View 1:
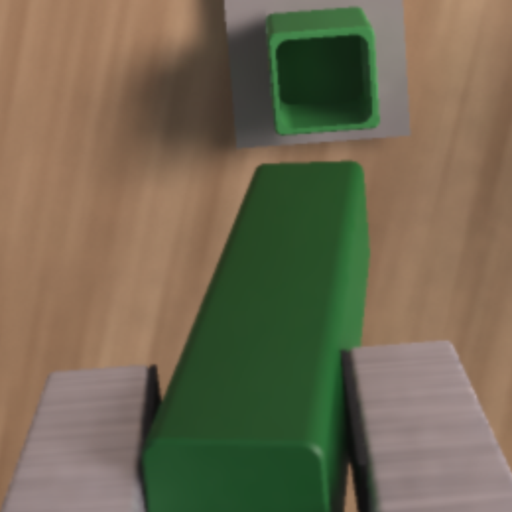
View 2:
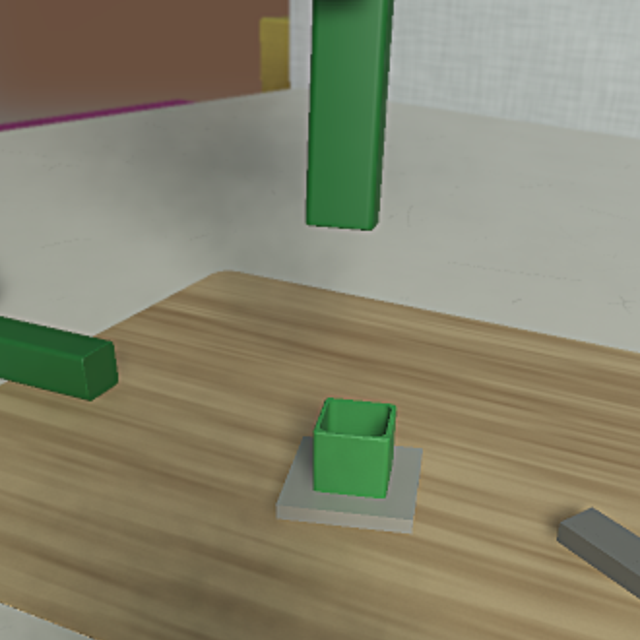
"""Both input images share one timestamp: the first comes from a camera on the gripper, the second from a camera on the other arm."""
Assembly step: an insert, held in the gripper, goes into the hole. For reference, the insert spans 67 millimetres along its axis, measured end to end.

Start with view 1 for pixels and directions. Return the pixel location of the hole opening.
(324, 81)
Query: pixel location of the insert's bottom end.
(312, 213)
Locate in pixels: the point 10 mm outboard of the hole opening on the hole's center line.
(328, 97)
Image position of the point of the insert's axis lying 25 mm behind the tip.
(292, 295)
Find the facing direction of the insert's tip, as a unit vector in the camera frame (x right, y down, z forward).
[0.17, -0.19, 0.97]
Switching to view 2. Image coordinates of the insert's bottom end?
(342, 224)
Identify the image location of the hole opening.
(356, 417)
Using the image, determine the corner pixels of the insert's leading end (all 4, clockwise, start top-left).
(303, 225), (315, 217), (379, 223), (372, 231)
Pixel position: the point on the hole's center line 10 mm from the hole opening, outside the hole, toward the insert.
(357, 382)
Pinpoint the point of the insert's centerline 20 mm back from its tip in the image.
(347, 129)
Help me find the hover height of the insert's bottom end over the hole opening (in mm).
46.7
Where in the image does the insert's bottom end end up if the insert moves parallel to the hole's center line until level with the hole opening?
(338, 404)
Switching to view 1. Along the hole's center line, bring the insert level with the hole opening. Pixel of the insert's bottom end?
(294, 114)
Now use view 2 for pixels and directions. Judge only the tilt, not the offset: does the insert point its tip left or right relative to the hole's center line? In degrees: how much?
1° left
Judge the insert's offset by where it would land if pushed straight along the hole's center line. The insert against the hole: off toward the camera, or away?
away
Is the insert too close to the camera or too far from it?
Too far
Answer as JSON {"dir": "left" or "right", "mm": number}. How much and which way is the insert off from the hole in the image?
{"dir": "left", "mm": 4.8}
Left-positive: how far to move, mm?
-4.8 mm
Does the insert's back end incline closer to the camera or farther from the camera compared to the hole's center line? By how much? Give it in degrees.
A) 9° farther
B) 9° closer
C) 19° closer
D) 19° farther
A
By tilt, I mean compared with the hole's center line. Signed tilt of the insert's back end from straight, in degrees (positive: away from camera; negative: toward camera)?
+9°
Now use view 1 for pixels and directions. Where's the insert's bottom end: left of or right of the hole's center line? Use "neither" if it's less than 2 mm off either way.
Left
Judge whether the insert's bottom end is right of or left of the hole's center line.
Left
